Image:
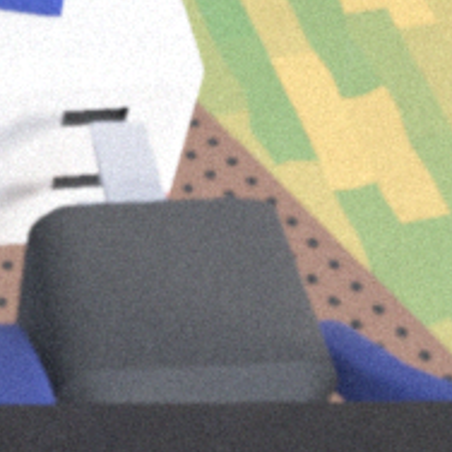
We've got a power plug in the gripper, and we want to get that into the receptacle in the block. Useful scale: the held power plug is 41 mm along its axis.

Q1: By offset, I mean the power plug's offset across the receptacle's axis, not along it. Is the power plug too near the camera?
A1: Yes
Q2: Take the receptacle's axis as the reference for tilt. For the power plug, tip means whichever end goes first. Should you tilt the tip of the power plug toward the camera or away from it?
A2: toward
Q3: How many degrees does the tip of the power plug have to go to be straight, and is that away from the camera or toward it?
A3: 6°, toward the camera
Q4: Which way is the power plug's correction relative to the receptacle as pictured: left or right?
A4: Left
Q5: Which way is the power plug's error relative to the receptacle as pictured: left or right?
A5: Right
